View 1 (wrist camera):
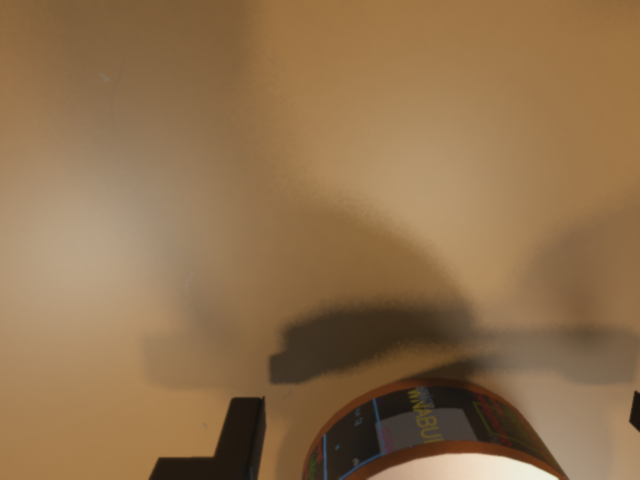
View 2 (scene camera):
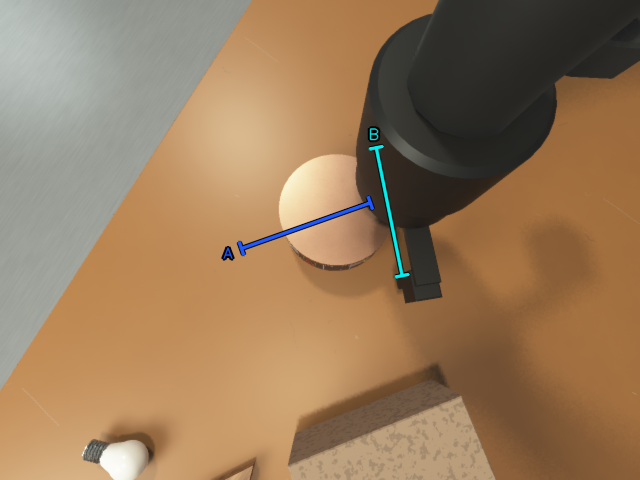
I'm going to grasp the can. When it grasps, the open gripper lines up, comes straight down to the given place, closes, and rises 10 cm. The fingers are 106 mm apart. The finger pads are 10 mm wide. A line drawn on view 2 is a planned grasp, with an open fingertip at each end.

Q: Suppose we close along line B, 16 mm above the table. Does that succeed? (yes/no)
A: no
